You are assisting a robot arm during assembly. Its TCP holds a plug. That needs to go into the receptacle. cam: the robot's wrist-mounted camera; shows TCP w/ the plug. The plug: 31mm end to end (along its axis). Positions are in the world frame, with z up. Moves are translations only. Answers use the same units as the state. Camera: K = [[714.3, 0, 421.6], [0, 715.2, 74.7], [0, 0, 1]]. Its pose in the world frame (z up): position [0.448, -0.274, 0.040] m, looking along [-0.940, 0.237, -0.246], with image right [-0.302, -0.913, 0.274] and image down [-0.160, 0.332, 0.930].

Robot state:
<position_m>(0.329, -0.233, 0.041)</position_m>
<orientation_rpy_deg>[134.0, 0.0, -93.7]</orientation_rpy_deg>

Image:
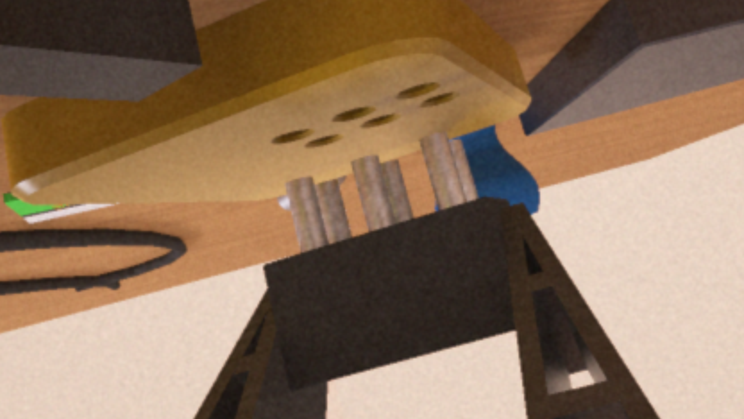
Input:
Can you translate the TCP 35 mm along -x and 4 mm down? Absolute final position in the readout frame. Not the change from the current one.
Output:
(0.294, -0.233, 0.037)

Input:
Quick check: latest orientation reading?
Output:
[134.0, 0.0, -93.7]
